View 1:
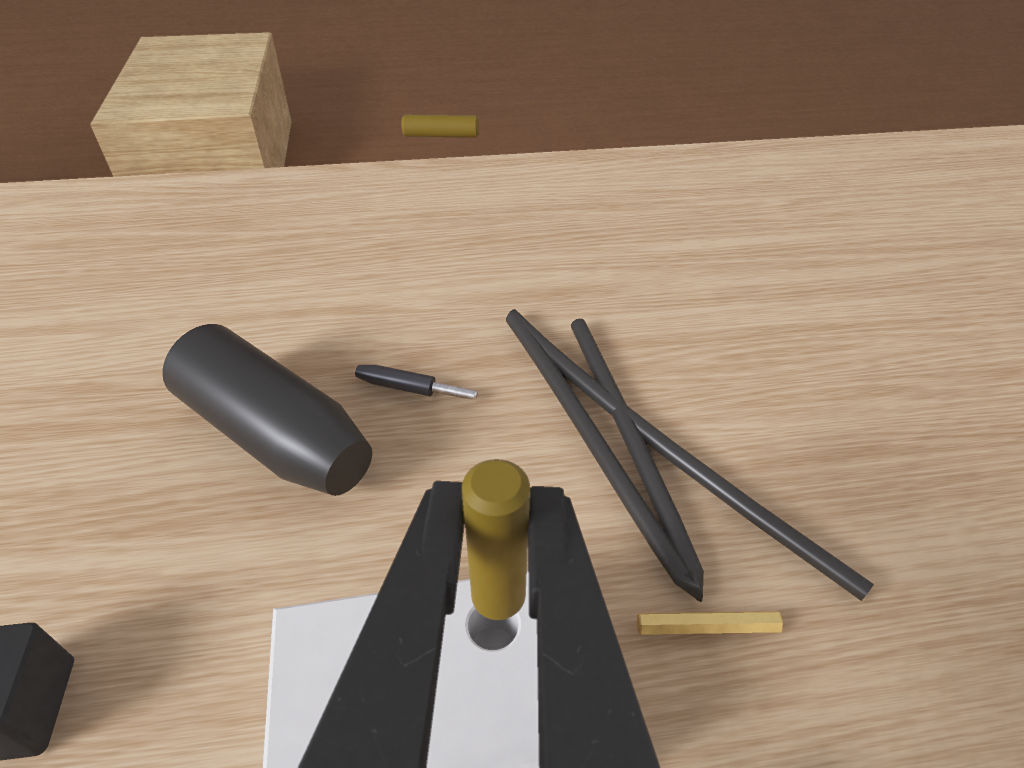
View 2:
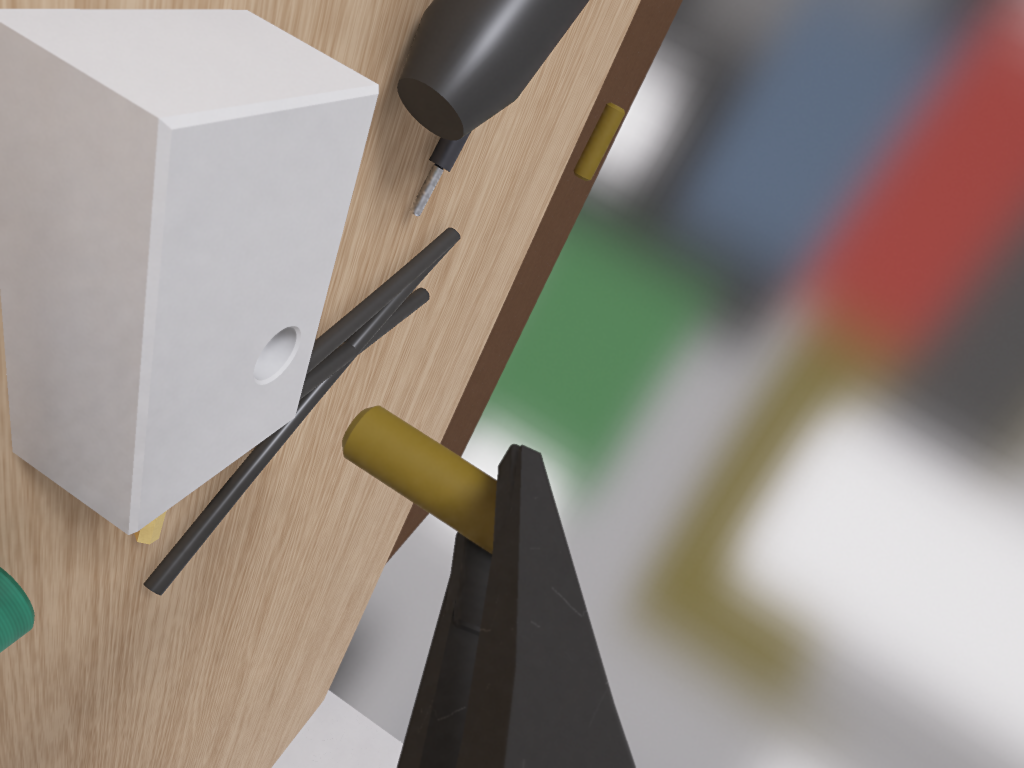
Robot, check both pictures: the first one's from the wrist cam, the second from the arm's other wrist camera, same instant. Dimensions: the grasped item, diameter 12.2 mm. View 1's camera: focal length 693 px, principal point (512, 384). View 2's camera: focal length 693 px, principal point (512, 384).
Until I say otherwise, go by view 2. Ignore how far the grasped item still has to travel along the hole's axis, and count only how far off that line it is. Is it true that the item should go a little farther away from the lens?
Yes
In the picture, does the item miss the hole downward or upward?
It misses downward in the picture.
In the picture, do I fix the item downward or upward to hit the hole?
Fix it upward in the picture.
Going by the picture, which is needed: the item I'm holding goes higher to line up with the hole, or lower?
higher
